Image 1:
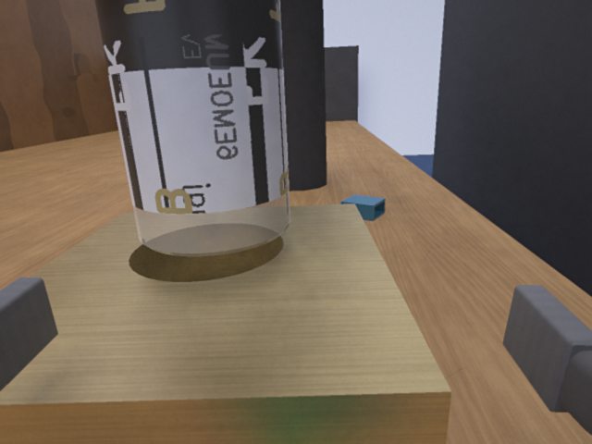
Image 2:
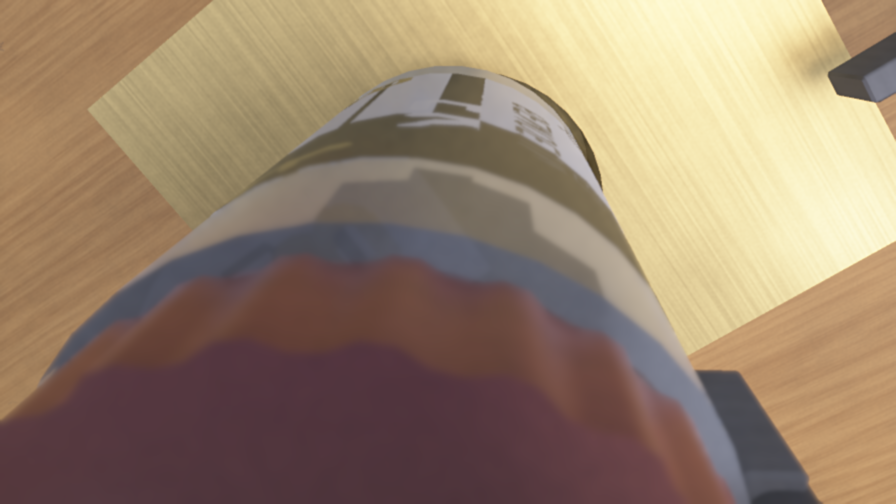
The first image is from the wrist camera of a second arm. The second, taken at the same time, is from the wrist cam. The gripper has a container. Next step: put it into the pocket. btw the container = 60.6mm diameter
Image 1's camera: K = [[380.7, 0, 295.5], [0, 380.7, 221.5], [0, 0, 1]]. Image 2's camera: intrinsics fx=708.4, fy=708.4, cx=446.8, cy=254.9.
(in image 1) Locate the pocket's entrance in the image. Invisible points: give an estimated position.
(209, 247)
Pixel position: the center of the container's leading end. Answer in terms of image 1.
(217, 228)
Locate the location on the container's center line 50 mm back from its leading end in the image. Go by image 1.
(203, 102)
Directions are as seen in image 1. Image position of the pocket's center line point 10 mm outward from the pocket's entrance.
(206, 224)
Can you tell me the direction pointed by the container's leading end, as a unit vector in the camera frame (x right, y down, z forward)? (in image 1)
[0.04, 0.95, 0.32]
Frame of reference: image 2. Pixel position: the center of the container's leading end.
(450, 206)
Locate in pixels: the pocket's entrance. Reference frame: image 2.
(466, 209)
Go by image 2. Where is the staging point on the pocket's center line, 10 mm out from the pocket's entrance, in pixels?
(464, 222)
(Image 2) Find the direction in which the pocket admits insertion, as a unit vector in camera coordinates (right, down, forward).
[0.07, -0.35, 0.93]
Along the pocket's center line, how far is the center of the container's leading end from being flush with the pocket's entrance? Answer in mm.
7.6 mm
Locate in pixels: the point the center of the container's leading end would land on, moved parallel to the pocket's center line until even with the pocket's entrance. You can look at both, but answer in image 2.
(452, 197)
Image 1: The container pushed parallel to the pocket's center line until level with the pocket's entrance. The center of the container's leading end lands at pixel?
(219, 246)
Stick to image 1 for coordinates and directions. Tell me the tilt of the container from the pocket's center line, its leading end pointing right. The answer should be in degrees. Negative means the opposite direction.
0.0
